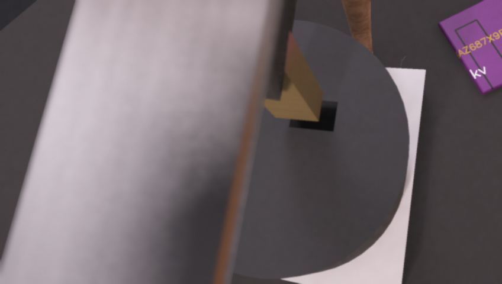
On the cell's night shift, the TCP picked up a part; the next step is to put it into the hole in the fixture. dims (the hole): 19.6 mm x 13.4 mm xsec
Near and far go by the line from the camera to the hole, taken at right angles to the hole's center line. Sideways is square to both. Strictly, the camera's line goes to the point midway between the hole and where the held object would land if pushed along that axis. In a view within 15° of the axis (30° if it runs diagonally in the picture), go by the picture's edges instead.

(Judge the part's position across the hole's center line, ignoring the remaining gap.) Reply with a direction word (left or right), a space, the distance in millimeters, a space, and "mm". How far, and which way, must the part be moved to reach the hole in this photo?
right 3.1 mm
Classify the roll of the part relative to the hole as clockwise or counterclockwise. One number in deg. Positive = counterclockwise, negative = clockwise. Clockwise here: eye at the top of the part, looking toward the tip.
0.0
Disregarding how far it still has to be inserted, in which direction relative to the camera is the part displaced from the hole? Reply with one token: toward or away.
away
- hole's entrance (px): (313, 114)
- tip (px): (299, 105)
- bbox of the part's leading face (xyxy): [275, 90, 323, 121]
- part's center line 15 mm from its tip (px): (290, 93)
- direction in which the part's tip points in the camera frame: [0.32, 0.23, 0.92]
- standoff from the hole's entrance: 12.2 mm
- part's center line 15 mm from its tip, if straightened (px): (291, 93)
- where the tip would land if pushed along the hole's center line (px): (304, 114)
